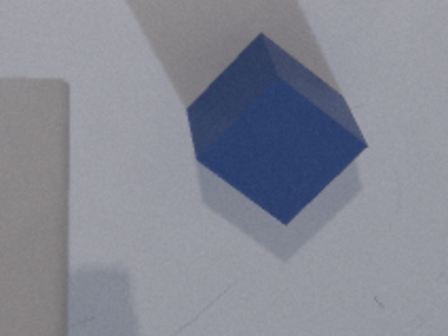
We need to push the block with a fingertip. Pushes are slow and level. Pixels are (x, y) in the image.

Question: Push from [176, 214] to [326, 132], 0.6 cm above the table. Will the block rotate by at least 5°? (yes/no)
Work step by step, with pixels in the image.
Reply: In the image, it goes mostly right.
The center of mass is at [273, 127]. Projected to the push's height, it's at [270, 119].
The push's line passes below the center of mass.
Pushing right, below the center of mass, turns it counterclockwise.
Answer: yes
